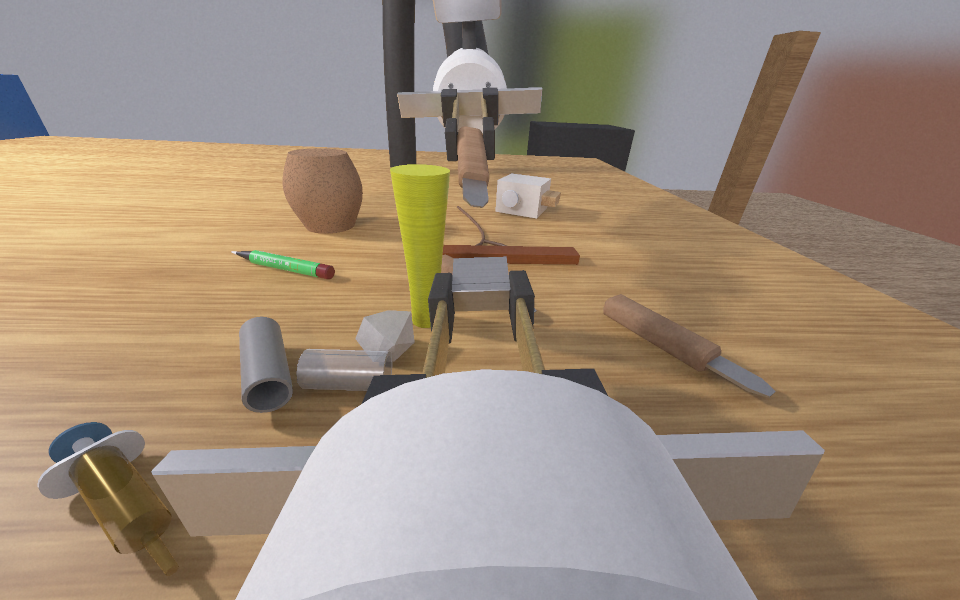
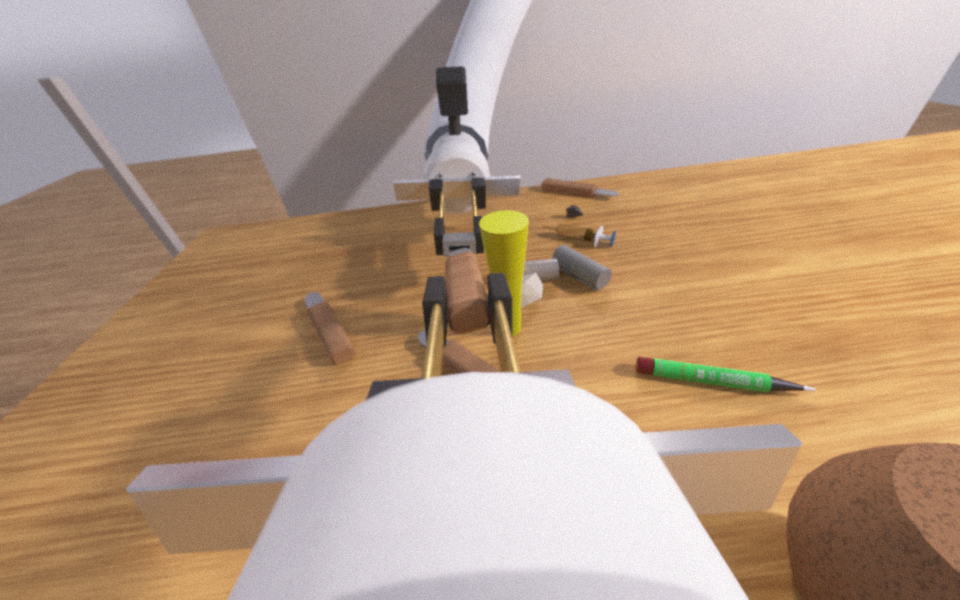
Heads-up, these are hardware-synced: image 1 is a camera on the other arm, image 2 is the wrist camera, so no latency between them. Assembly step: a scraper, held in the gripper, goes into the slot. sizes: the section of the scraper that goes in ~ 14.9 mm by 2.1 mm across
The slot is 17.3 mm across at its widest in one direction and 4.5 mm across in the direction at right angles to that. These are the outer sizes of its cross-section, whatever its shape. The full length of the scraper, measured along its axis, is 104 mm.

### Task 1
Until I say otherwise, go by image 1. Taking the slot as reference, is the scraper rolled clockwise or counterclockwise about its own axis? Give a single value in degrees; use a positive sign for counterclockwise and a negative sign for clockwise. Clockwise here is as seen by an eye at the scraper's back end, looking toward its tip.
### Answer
13
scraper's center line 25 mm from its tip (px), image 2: (461, 261)
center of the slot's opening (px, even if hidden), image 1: (480, 267)
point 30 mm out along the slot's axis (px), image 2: (459, 260)
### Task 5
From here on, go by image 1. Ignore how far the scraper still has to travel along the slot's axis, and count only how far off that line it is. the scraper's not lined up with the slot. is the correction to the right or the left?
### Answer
to the right
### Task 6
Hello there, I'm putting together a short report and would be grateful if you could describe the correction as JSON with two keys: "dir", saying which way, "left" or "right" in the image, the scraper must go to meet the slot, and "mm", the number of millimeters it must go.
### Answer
{"dir": "right", "mm": 1.0}
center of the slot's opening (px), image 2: (459, 248)
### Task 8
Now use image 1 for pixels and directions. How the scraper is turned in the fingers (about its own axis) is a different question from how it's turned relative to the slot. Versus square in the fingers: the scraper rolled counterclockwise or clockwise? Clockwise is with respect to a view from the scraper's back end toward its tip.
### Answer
counterclockwise
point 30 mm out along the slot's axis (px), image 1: (479, 233)
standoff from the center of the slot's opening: 40.7 mm
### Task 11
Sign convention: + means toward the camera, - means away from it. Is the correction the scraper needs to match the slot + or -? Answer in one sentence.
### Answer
The correction is -.
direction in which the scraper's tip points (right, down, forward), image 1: [0.06, 0.71, -0.70]
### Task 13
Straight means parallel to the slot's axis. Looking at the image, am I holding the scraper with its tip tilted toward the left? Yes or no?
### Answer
No
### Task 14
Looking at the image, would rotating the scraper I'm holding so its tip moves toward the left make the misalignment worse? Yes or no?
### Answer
No
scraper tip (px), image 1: (476, 206)
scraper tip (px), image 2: (460, 249)
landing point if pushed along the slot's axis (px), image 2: (459, 234)
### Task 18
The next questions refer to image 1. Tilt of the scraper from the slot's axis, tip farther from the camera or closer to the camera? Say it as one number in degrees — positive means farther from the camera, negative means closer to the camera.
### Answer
1
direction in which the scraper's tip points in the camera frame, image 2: [-0.09, -0.41, 0.91]
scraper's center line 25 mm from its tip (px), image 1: (474, 185)
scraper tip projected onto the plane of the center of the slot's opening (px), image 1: (477, 249)
